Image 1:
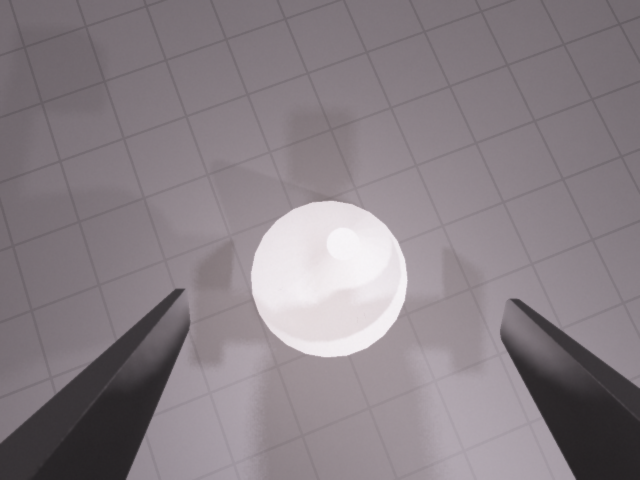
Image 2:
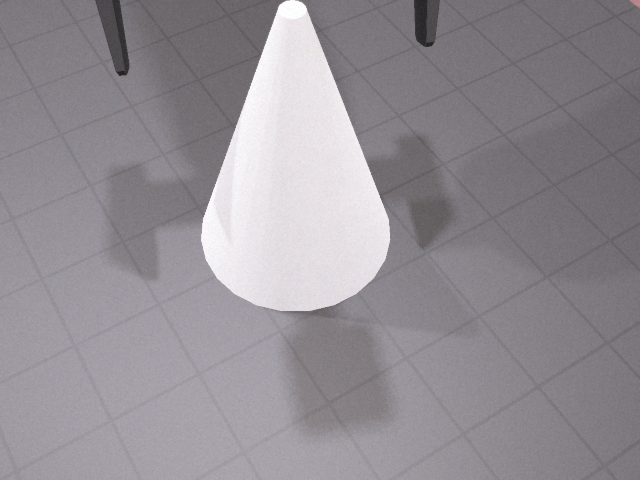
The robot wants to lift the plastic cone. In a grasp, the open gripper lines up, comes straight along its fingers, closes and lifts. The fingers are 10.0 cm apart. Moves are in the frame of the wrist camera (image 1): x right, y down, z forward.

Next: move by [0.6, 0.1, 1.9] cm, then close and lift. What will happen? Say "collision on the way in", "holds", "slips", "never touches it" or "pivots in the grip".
slips

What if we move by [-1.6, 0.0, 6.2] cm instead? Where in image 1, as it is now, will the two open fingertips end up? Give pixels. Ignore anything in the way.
[194, 286] and [412, 293]

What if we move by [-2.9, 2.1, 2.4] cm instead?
[129, 353] and [398, 361]

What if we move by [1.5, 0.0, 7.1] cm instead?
[264, 284] and [474, 291]

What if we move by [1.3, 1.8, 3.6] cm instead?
[247, 338] and [497, 345]
